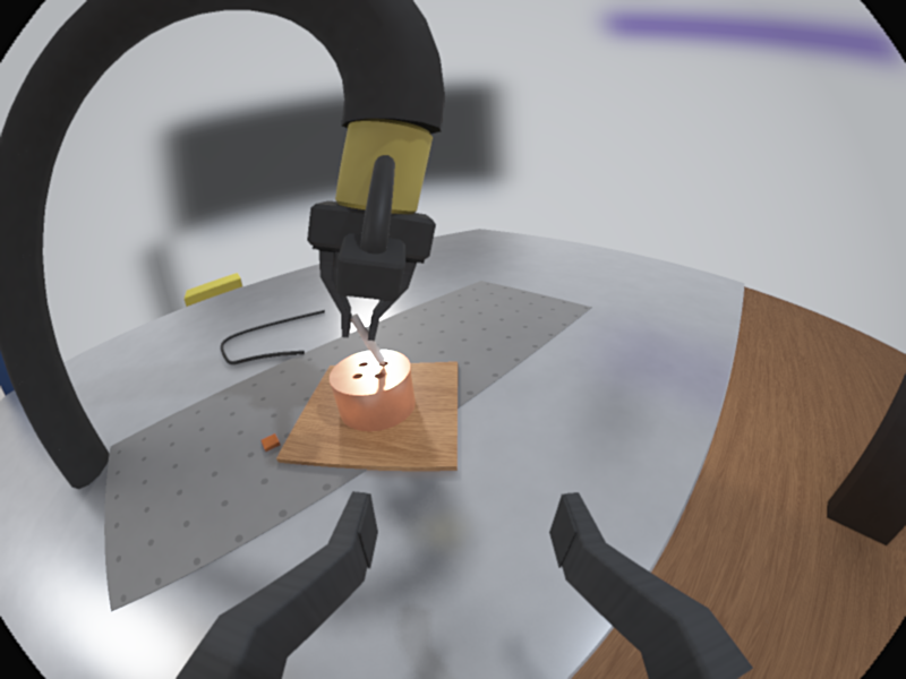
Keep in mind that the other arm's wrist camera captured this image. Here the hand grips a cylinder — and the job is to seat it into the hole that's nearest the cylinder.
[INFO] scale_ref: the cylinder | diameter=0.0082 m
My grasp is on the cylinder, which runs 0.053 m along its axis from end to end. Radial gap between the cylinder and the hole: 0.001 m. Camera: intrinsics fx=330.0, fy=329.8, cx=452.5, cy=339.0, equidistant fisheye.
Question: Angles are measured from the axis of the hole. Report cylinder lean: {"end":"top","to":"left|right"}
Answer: {"end":"top","to":"left"}
